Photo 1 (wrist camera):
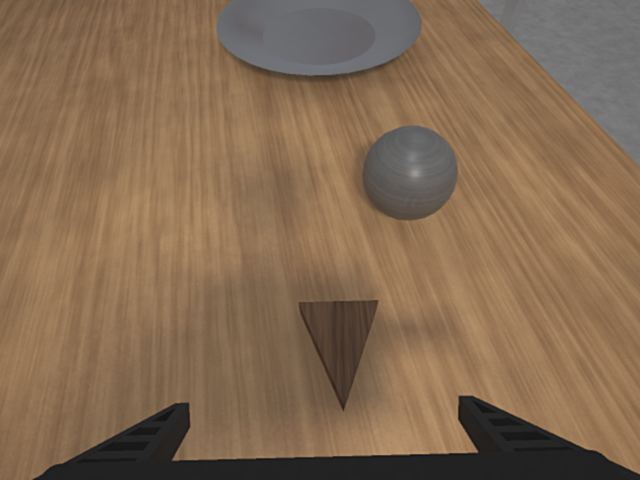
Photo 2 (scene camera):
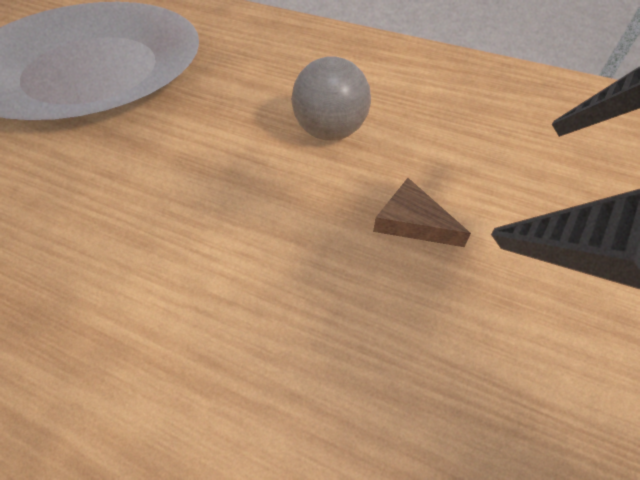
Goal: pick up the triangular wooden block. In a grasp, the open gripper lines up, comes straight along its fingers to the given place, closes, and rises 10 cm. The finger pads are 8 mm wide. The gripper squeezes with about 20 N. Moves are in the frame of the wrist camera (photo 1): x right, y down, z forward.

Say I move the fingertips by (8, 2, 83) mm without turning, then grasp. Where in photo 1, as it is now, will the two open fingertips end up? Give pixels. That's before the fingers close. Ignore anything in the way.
(256, 347) and (416, 343)

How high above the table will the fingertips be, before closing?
8 mm

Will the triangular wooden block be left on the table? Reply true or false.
false

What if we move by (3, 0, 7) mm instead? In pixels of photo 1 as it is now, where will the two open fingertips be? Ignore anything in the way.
(207, 404) and (460, 398)

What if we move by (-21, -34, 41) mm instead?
(174, 291) and (375, 286)

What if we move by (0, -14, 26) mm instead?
(212, 348) and (434, 342)
